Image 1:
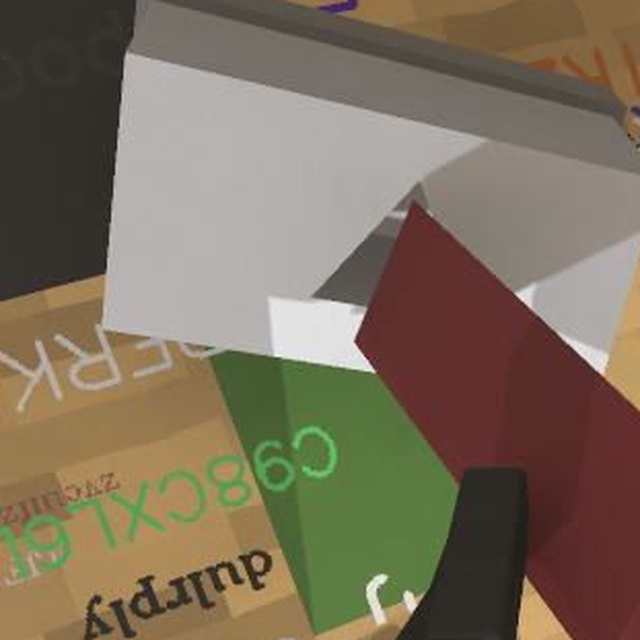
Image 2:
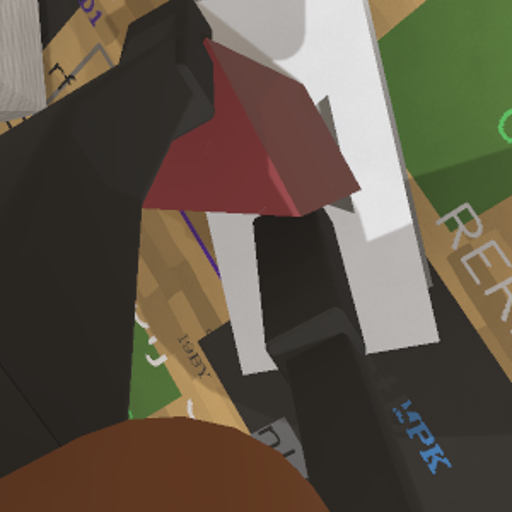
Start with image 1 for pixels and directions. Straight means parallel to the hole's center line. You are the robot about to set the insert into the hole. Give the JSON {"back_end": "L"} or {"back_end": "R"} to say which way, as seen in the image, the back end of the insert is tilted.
{"back_end": "R"}
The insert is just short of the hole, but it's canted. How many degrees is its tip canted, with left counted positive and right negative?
+14.0°
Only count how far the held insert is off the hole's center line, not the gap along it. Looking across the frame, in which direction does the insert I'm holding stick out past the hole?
To the right.
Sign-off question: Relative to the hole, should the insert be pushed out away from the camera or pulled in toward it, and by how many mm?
In toward the camera, 1.4 mm
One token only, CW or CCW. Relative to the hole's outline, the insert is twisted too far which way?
CCW
